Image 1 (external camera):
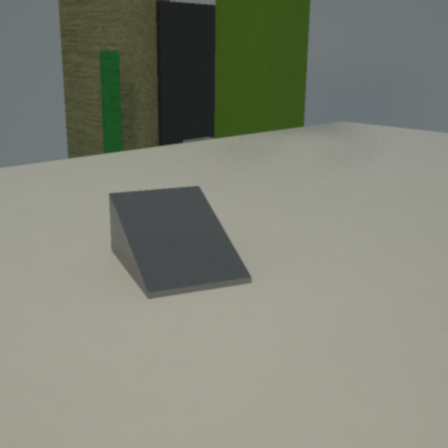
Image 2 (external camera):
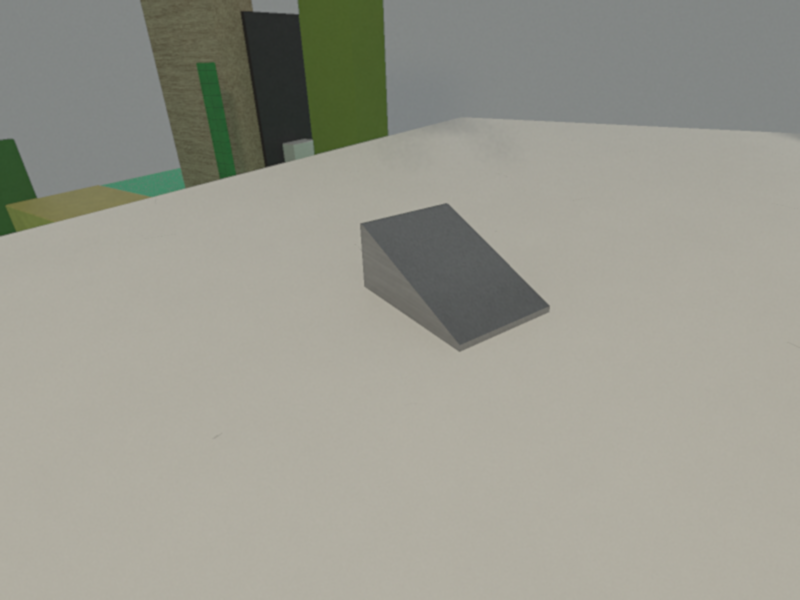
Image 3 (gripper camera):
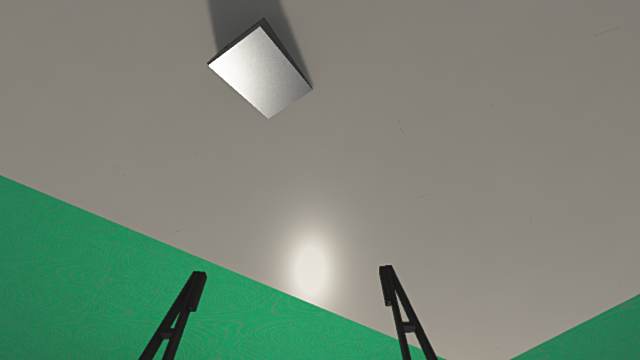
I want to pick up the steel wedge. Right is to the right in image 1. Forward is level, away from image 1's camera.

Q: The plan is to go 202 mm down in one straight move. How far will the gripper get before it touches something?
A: About 184 mm
